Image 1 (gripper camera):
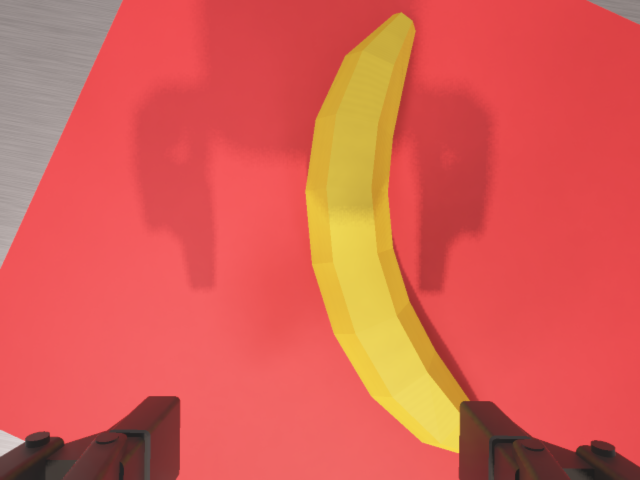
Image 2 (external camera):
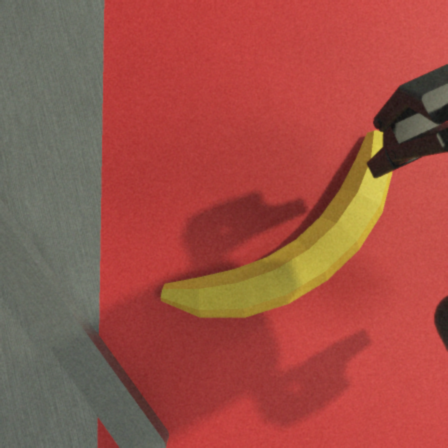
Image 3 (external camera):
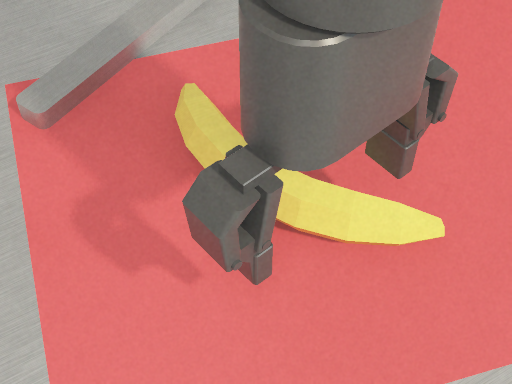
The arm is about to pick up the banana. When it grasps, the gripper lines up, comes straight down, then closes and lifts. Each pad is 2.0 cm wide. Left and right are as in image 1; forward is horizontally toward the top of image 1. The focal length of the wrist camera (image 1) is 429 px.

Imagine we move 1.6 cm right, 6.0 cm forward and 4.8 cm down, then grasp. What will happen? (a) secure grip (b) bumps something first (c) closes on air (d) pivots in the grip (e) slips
a

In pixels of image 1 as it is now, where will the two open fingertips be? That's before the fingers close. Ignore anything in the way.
(261, 228) and (461, 230)

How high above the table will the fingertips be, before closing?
0.5 cm

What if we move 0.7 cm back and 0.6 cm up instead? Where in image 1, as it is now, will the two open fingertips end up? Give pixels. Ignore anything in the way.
(173, 471) and (465, 476)
